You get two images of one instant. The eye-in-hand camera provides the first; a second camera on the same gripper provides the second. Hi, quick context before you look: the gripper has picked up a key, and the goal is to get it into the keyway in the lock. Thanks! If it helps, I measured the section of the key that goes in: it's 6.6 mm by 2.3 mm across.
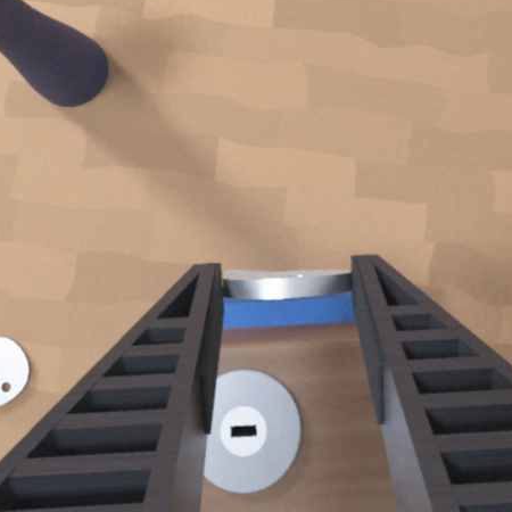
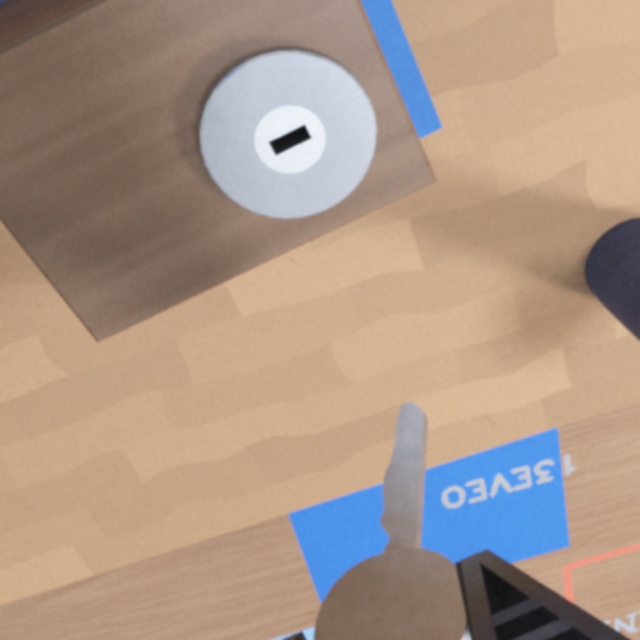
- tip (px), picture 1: (234, 274)
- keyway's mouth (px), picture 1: (243, 431)
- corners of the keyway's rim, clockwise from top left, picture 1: (230, 426), (256, 424), (257, 436), (230, 437)
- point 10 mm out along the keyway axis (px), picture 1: (241, 441)
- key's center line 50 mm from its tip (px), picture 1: (296, 284)
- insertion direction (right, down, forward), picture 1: [0.00, 0.21, 0.98]
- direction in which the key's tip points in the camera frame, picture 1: [-0.29, 0.22, 0.93]
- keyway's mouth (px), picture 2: (290, 140)
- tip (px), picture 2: (409, 407)
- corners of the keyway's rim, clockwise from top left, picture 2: (267, 141), (305, 123), (312, 138), (275, 156)
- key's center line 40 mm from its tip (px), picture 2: (395, 599)
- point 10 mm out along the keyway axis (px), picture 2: (297, 162)
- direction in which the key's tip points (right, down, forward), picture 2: [0.07, -0.67, 0.74]
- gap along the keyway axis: 29.4 mm
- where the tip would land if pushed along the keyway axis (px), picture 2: (378, 319)
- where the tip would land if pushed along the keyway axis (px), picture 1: (241, 268)

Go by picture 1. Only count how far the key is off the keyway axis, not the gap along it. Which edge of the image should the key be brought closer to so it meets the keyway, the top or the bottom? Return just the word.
bottom

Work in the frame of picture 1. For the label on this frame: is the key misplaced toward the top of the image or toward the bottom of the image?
Top

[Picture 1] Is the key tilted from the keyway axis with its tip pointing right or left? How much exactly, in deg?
left, 16.8°

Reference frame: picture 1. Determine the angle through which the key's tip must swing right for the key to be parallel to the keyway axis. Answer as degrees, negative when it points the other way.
16.8

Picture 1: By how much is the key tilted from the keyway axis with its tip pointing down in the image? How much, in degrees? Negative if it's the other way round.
1.2

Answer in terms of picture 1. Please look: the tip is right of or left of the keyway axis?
left

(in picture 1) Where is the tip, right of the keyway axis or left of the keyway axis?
left
